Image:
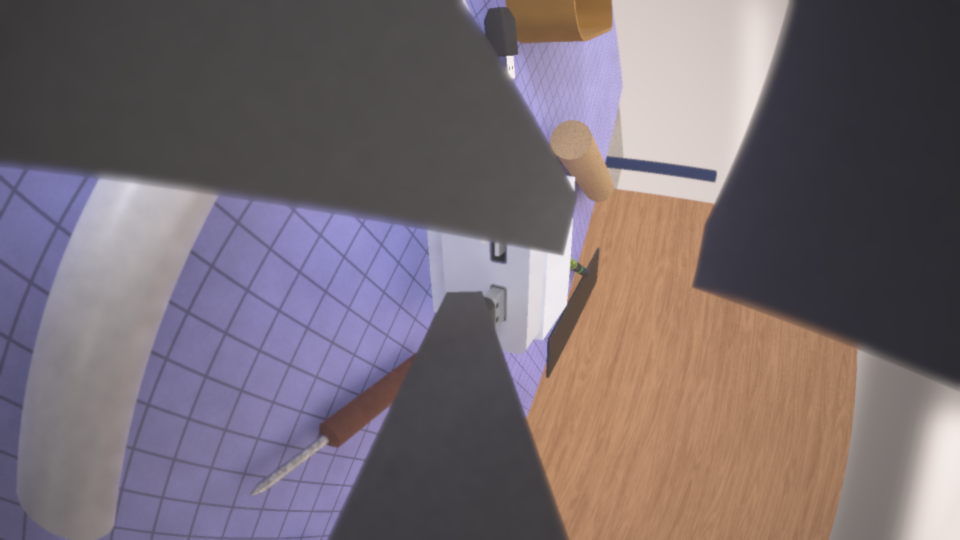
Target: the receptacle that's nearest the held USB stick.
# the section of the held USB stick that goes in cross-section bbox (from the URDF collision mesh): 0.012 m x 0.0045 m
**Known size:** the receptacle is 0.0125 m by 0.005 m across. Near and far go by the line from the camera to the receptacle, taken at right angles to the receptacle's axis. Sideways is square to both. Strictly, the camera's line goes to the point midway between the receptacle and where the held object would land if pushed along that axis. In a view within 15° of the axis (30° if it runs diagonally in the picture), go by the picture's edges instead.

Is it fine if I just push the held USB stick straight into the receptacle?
Yes. It's lined up and straight, so slide it straight in.
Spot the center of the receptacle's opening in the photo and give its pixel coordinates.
[498, 303]
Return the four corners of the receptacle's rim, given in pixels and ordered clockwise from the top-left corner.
[491, 285], [505, 288], [505, 320], [492, 317]
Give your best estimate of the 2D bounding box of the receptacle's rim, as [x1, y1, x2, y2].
[491, 285, 505, 320]
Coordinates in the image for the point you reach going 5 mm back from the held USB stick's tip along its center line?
[492, 309]
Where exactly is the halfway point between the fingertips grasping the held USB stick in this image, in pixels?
[465, 328]
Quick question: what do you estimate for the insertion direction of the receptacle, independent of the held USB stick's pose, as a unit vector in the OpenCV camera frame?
[0.48, -0.36, 0.80]
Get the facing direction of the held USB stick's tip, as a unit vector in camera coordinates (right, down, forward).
[0.48, -0.36, 0.80]
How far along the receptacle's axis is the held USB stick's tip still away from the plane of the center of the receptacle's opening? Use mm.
0 mm
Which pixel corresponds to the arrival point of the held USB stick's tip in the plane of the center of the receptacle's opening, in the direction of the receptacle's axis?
[498, 303]
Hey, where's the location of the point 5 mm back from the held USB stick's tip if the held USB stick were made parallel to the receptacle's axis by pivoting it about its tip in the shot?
[492, 310]
